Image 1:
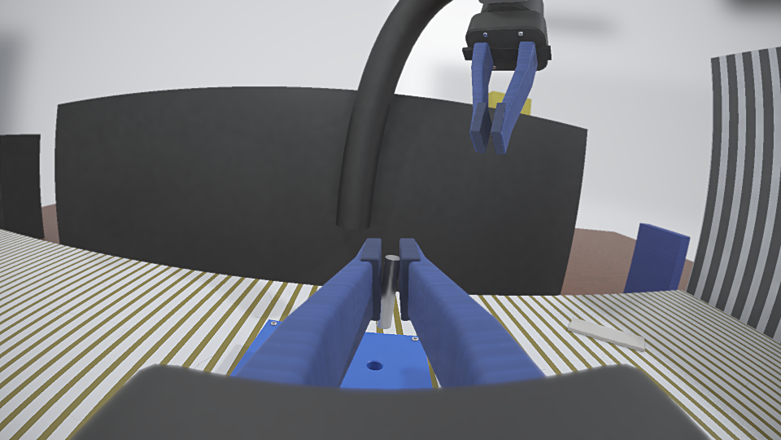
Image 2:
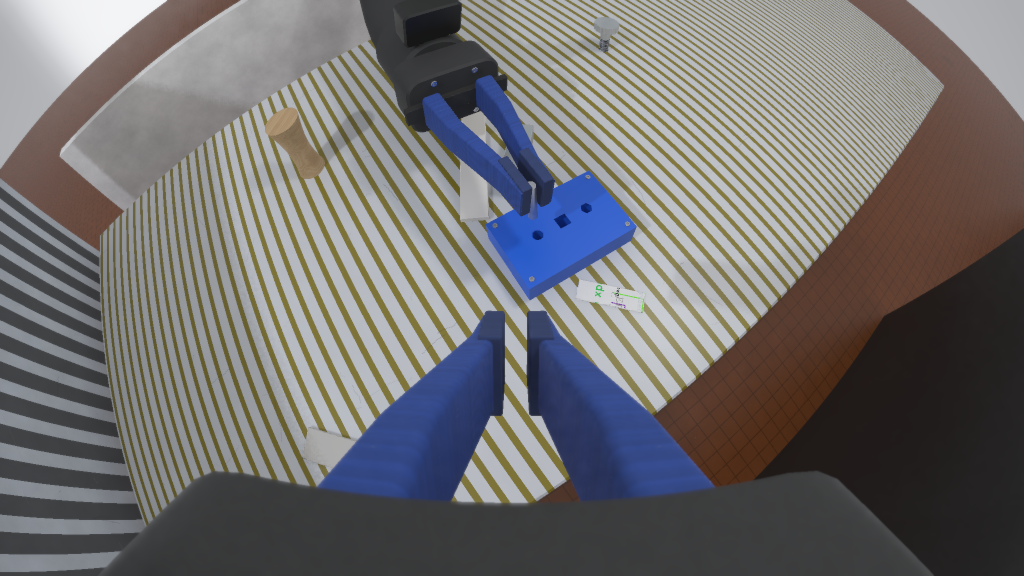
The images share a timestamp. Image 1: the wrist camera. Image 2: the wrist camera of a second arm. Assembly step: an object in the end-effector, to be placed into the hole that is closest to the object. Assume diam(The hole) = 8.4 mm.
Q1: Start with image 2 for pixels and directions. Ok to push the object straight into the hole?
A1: Not yet. Swing the object's back end 2° right, pivoting on its tip. Shift the object 3.3 mm right and 0.6 mm towards the camera. Then push it straight in.
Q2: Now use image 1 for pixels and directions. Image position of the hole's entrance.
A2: x=374, y=365
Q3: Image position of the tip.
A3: x=383, y=325
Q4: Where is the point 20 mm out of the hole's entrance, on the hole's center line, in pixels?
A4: x=377, y=333
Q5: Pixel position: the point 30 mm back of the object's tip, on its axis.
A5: x=391, y=269
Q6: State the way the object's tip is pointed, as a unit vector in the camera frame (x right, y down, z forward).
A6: [-0.13, 0.97, 0.21]
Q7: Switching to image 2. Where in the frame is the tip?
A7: x=533, y=215
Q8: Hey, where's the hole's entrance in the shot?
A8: x=537, y=234
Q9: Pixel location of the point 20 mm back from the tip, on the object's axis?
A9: x=531, y=199
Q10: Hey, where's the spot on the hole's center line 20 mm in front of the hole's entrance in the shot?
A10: x=537, y=220
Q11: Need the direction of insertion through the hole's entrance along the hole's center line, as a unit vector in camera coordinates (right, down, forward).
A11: [0.04, 0.38, 0.92]
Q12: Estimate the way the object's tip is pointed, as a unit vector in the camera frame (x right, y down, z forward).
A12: [0.08, 0.38, 0.92]
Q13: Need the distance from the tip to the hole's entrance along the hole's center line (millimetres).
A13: 26.5 mm
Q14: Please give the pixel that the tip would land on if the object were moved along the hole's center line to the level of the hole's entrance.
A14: x=533, y=234
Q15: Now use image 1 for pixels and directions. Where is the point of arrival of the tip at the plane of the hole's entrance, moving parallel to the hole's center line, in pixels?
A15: x=379, y=367
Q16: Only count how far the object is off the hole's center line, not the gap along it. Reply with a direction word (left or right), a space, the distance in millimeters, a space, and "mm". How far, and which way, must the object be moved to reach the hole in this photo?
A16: left 2.6 mm
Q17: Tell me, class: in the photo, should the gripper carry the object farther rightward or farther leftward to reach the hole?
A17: It should carry it farther leftward.
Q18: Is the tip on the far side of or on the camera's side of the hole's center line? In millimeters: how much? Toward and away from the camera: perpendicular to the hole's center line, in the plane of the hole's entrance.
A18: Camera's side, 2.2 mm
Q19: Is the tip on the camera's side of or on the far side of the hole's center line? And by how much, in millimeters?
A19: Camera's side, 2.2 mm
